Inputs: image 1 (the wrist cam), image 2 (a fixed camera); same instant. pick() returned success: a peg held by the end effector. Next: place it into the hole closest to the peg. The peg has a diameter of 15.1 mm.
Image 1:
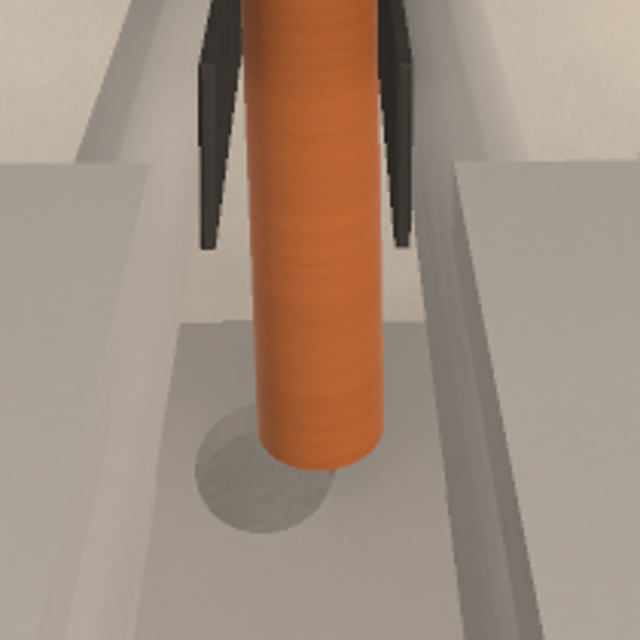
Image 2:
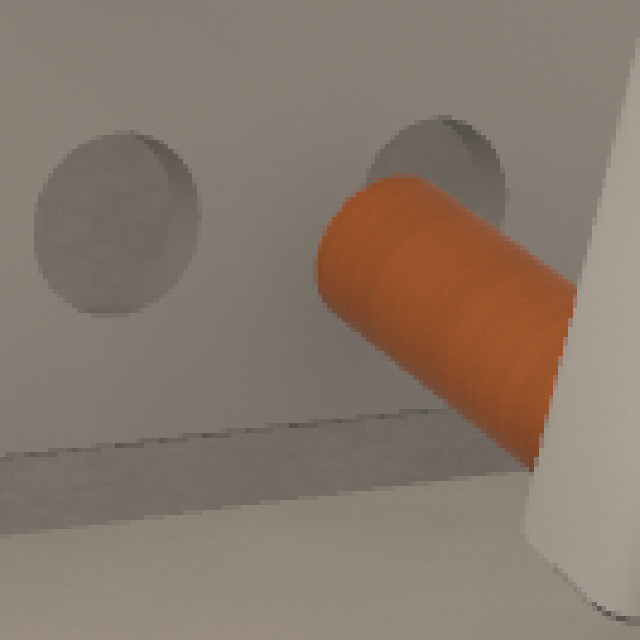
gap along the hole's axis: 2.2 mm
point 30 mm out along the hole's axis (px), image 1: [261, 289]
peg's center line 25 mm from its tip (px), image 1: [315, 236]
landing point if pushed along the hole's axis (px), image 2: [374, 247]
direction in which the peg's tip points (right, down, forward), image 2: [-0.62, -0.34, 0.71]
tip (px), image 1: [321, 423]
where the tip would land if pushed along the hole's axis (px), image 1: [320, 435]
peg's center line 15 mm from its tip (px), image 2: [474, 317]
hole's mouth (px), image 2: [434, 204]
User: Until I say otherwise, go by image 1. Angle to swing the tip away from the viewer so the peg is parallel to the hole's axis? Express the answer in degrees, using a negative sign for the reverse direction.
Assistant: +16
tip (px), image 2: [386, 250]
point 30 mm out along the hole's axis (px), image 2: [620, 248]
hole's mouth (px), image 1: [265, 464]
